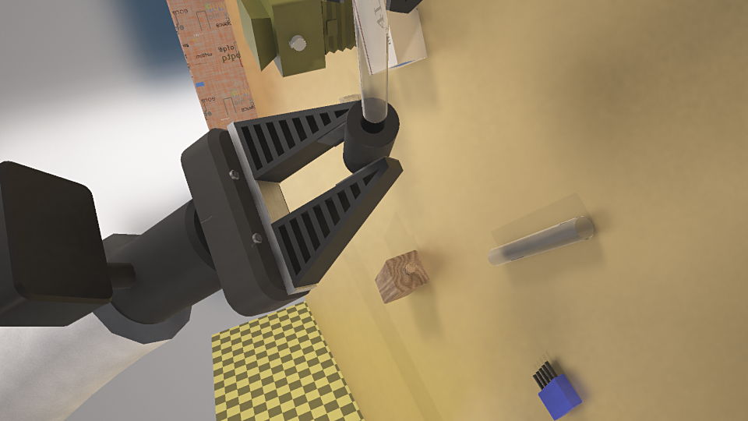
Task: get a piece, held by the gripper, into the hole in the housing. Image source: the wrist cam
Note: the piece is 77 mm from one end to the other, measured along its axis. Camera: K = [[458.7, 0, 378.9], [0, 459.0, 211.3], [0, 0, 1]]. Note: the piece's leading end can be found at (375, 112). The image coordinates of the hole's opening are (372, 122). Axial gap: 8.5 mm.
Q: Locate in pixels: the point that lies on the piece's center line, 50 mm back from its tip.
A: (371, 25)
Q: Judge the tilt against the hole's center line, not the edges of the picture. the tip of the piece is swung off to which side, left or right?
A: right
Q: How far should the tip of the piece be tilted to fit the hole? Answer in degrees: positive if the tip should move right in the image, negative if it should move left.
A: -7°
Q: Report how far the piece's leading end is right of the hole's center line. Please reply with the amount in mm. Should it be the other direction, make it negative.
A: 0.1
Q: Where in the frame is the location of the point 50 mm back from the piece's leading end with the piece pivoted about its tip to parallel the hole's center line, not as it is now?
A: (392, 35)
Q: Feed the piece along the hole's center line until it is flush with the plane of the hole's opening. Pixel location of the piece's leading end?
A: (373, 122)
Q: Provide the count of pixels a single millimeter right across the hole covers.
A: 2.5
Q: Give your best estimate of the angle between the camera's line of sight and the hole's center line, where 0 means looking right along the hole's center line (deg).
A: 25°
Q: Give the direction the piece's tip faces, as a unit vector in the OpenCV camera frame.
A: [0.01, 0.28, 0.96]
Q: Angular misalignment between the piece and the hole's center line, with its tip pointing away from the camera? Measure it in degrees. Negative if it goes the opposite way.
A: -2
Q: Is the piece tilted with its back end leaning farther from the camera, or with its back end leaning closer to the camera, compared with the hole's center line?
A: farther
